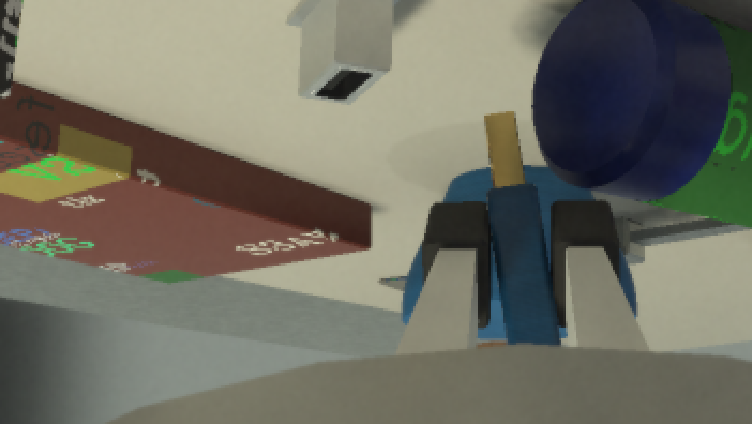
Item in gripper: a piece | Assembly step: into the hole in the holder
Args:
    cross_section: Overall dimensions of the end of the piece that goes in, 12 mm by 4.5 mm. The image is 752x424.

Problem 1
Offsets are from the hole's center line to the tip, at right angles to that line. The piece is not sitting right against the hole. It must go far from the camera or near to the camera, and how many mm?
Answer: Far from the camera, by 3 mm.
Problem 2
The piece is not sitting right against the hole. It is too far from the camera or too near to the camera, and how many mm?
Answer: Too near to the camera, by 3 mm.
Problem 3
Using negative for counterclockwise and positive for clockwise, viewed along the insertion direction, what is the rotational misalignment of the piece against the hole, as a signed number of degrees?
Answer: -29°
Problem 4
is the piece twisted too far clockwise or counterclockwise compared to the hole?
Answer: counterclockwise
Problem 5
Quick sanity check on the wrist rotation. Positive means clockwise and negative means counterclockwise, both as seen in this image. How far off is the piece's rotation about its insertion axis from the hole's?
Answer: -29°
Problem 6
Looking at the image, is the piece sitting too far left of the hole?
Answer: No
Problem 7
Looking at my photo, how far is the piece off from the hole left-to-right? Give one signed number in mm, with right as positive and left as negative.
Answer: +24 mm
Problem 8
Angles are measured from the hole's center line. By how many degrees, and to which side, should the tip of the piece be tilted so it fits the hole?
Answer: 8° to the right
